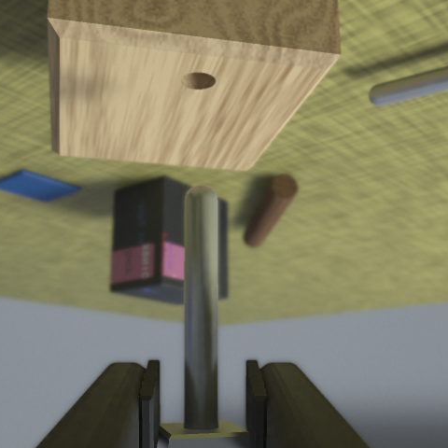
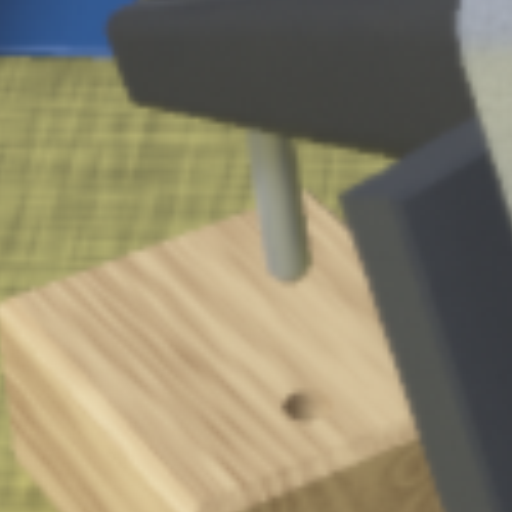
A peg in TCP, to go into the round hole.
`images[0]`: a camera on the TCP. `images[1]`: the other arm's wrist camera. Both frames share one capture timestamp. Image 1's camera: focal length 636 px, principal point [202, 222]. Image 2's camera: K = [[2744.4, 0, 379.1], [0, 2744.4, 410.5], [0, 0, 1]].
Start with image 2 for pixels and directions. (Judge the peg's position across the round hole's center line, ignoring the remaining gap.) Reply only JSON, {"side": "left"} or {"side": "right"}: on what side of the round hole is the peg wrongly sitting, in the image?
{"side": "left"}
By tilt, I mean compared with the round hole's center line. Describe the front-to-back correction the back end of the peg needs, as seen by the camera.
Leaning toward the camera
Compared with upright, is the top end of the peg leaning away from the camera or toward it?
away
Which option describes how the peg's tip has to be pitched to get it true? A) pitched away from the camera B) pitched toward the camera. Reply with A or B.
A
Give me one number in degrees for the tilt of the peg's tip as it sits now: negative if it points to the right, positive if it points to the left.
-5°
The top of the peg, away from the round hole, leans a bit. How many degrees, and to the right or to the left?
5° to the left
